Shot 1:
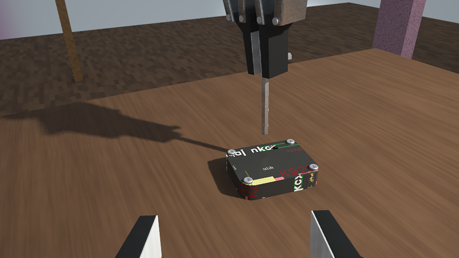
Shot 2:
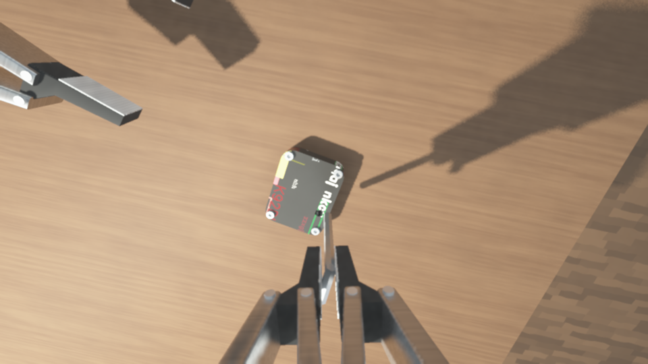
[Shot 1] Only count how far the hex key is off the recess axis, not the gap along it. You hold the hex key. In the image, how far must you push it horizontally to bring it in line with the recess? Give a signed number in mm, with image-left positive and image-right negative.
-9 mm
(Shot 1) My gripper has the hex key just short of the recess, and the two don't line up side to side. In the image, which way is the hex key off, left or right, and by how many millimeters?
Left, 9 mm
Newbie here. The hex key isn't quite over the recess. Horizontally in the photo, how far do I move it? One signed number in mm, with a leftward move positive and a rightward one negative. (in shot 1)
-9 mm
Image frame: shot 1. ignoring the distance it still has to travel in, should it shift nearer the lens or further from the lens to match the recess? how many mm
nearer the lens, 2 mm
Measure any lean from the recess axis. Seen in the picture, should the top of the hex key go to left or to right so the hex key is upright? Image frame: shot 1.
right
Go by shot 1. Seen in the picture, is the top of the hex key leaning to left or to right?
left
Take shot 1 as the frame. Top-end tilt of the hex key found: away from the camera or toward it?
The top end is tilted 6° away from the camera.
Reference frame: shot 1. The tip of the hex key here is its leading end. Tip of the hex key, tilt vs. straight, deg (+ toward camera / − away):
6°
